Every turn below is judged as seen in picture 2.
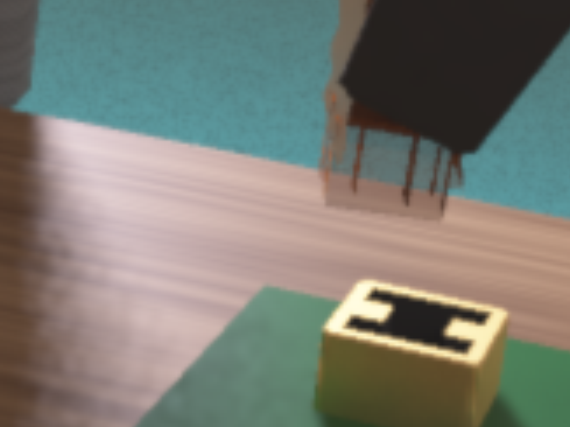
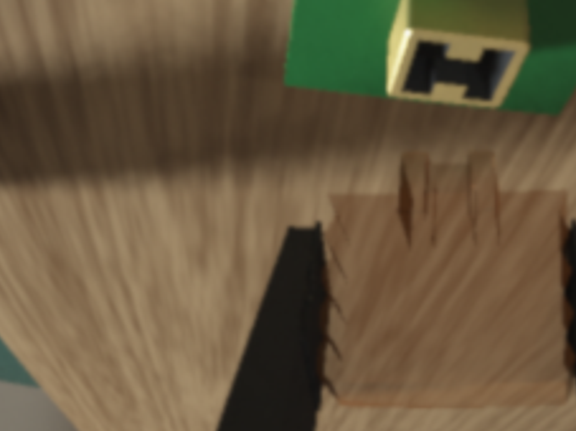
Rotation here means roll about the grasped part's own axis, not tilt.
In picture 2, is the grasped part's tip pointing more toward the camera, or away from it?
Away

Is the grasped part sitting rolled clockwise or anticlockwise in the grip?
Anticlockwise

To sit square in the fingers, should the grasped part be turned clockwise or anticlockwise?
Clockwise
